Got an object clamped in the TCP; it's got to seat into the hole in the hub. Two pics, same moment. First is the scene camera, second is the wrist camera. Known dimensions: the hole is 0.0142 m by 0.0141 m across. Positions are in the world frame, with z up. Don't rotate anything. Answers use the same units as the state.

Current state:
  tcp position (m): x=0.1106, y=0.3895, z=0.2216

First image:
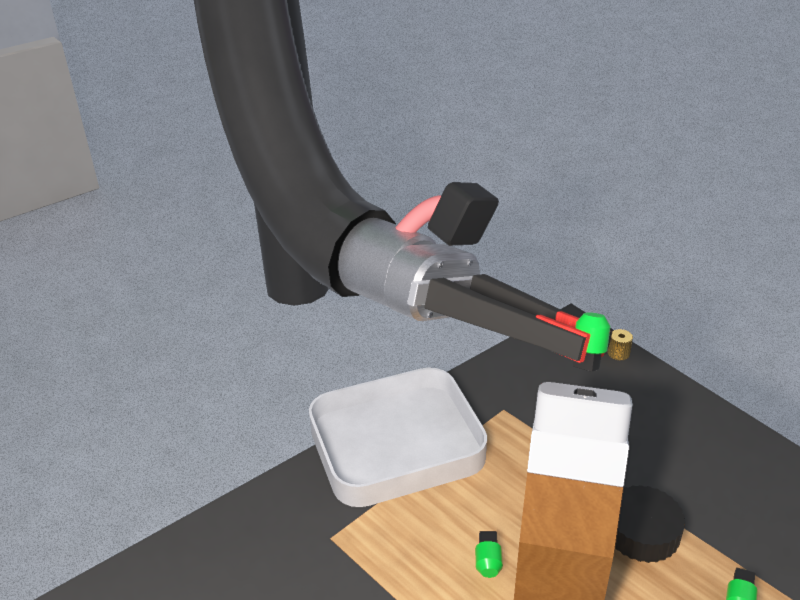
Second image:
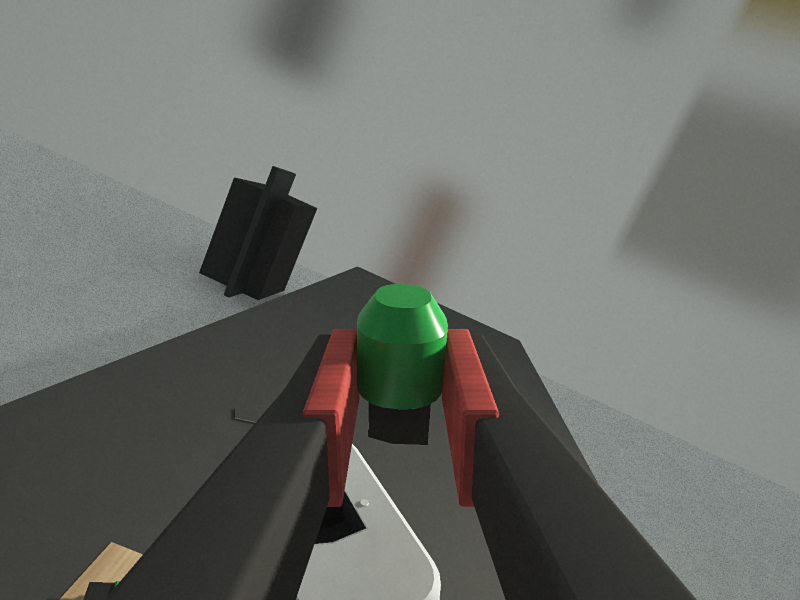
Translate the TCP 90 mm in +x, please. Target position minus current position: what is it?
x=0.0900, y=0.0000, z=0.0000
